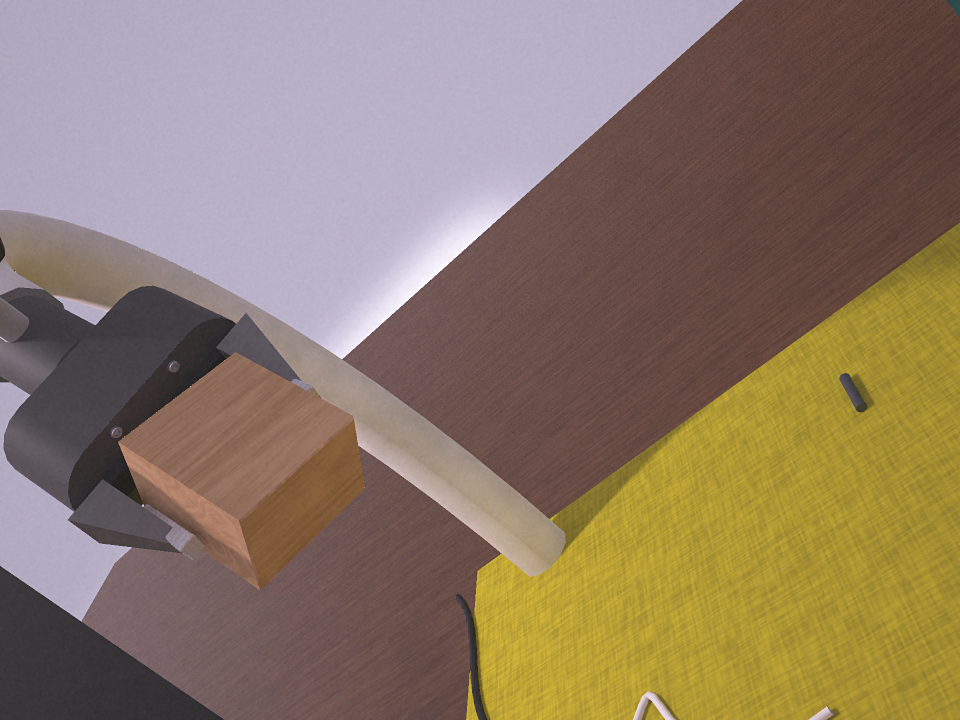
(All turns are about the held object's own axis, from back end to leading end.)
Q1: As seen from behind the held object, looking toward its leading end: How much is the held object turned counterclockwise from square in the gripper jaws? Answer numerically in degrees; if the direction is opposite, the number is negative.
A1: 17
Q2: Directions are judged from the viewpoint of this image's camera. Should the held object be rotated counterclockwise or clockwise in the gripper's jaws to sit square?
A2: Counterclockwise
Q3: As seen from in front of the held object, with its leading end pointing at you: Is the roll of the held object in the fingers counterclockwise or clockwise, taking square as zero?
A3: Clockwise
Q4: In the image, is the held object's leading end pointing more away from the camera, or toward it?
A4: Toward
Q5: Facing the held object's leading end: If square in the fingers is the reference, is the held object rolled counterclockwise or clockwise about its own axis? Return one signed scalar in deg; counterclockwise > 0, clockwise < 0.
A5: -17
